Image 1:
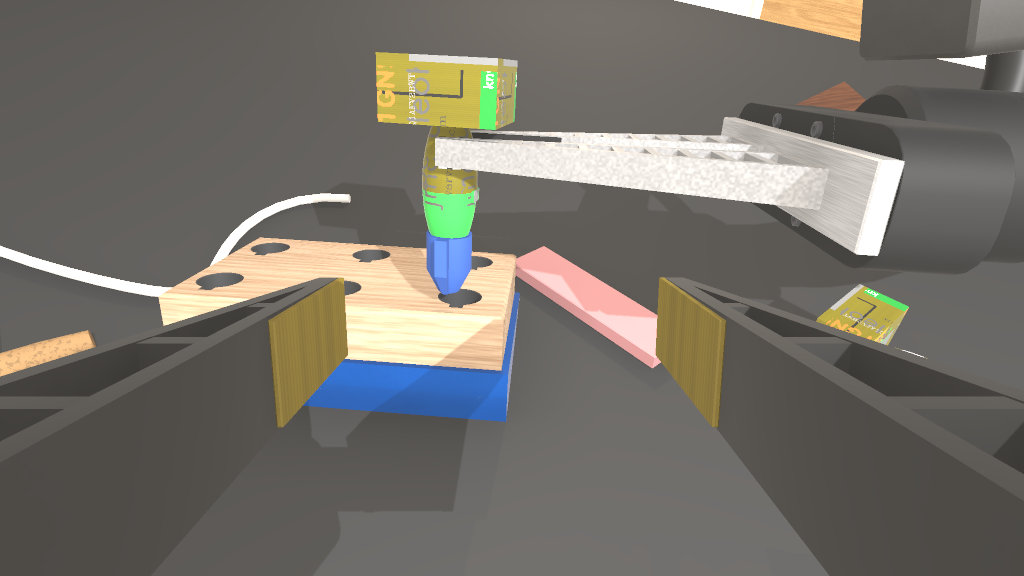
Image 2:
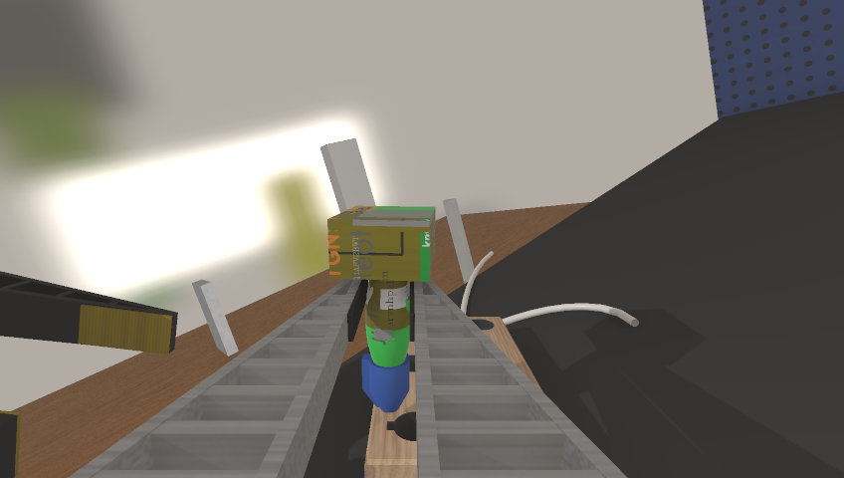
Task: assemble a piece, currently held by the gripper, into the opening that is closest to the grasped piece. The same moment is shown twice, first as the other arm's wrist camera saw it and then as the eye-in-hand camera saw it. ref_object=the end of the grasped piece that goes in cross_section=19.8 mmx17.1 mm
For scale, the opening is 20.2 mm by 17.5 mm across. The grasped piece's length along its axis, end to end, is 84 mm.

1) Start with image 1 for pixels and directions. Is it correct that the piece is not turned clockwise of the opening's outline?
No
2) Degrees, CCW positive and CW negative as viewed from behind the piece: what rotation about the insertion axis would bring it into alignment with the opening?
6°
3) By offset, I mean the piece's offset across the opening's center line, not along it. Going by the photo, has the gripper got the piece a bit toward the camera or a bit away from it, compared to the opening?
A bit toward the camera, 10.0 mm.
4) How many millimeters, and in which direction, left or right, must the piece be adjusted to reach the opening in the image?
4.5 mm, right
